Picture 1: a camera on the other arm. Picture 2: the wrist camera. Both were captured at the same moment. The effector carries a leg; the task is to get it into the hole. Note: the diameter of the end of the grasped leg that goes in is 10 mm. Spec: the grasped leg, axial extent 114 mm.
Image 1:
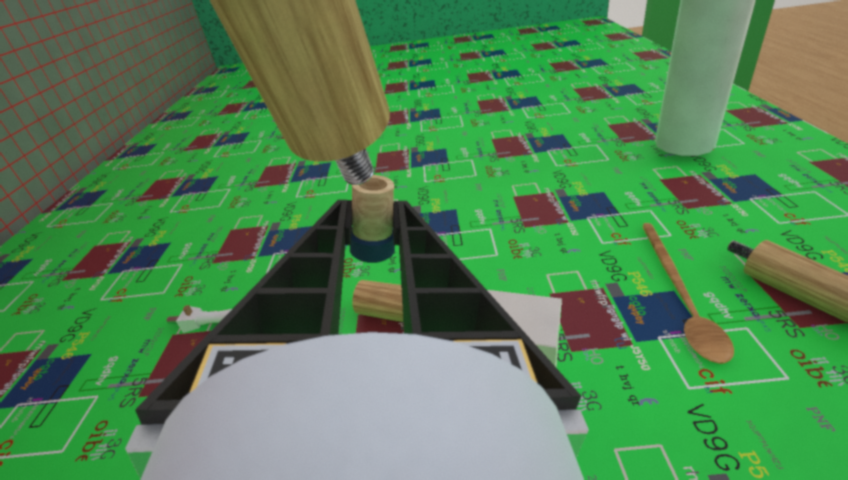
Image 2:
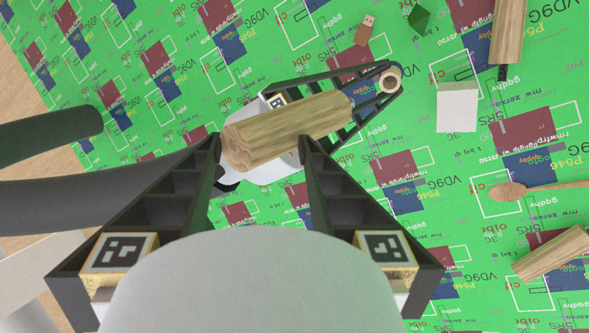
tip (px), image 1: (359, 174)
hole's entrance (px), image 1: (372, 184)
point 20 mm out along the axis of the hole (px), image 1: (373, 134)
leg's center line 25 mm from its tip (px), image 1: (331, 109)
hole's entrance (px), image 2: (389, 82)
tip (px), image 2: (349, 103)
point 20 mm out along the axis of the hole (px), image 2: (388, 90)
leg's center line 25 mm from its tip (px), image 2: (330, 110)
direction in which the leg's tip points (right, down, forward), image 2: [0.66, -0.36, 0.66]
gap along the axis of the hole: 0.018 m
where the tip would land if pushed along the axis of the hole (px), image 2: (353, 95)
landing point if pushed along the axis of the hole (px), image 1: (359, 223)
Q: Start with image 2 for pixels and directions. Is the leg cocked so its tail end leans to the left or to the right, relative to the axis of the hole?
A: left
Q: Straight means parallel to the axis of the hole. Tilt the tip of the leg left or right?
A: Left
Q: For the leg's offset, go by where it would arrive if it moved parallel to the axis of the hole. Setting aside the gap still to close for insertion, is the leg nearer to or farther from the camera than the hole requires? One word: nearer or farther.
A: farther
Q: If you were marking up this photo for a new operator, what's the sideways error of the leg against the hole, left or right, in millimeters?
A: Left, 25 mm
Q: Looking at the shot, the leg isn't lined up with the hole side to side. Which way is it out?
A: Left
